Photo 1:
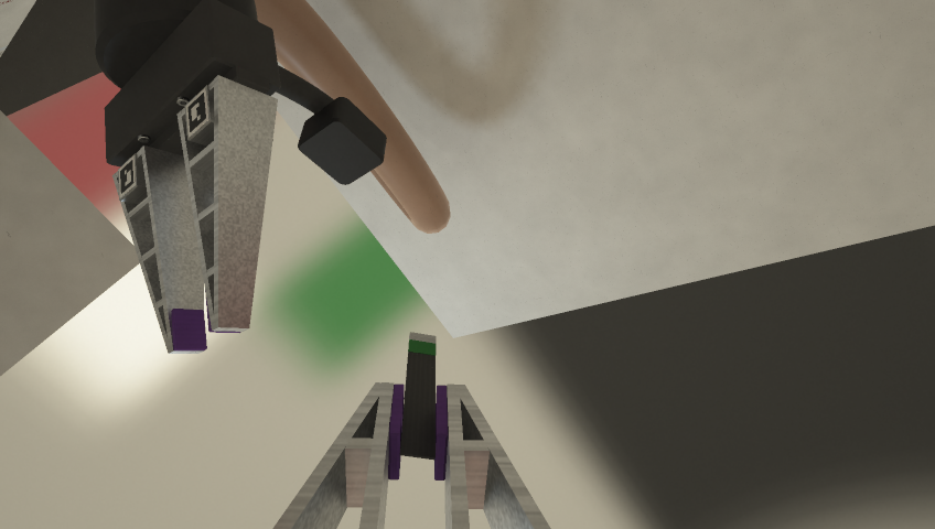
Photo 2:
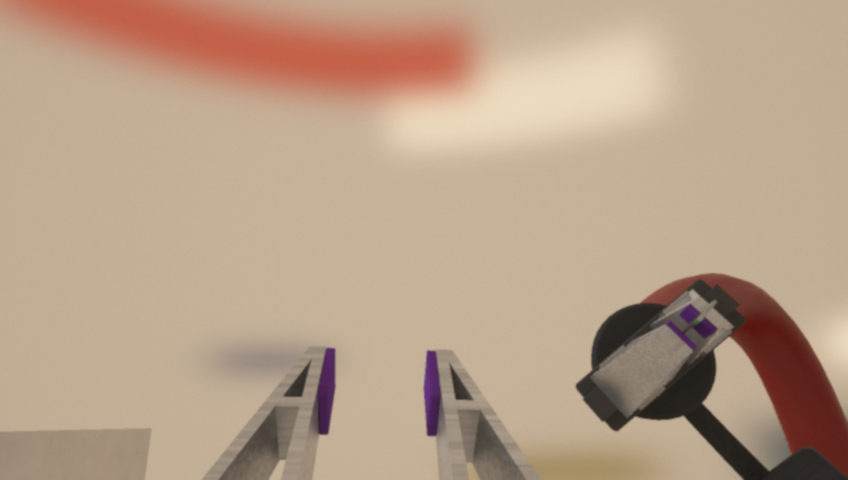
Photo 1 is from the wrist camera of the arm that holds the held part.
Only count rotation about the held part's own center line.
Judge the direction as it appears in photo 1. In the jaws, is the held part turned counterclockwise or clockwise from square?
clockwise
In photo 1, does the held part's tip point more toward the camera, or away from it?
away
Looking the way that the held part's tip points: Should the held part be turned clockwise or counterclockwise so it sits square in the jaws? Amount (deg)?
9° counterclockwise
